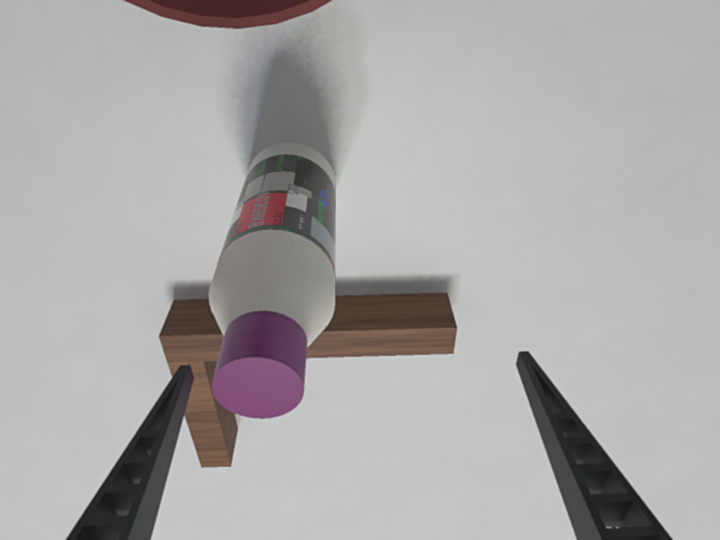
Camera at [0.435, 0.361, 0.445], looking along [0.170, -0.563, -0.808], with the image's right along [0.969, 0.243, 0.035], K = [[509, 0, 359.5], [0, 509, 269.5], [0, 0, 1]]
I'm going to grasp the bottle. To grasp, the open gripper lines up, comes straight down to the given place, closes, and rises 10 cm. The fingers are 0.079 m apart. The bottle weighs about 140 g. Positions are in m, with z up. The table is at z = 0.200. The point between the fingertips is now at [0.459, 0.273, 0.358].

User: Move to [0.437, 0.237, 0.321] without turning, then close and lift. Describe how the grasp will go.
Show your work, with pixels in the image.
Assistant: Open fingertips: [144, 350] and [381, 341]
Their height above the table: 0.121 m
Way in: clear.
The fingers overlap it by 0.018 m from their tips.
Width at the pads: 0.027 m
Once gripped, the pads press on it head-on.
Weight: about 140 g
Center of mass: [281, 247], 0.002 m horizontally from the middle of where it's gripped
The pads can hold that.
Answer: It's held firmly, and lifts cleanly.
